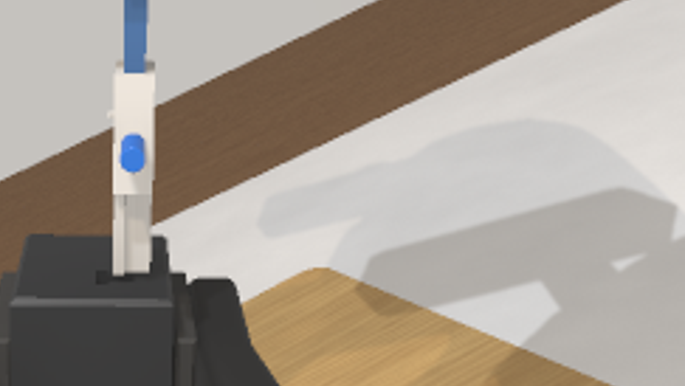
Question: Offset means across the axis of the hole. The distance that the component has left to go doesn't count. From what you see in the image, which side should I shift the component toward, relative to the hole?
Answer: The left
